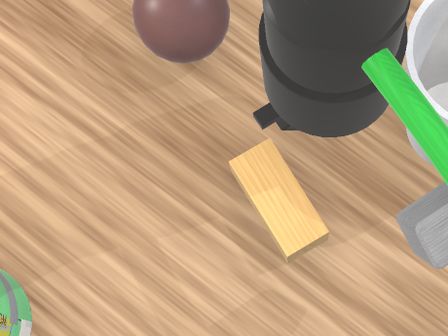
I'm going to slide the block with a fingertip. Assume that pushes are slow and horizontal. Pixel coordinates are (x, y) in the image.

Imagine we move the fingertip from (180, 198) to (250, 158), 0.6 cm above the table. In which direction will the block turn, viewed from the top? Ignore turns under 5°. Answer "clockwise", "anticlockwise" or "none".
clockwise
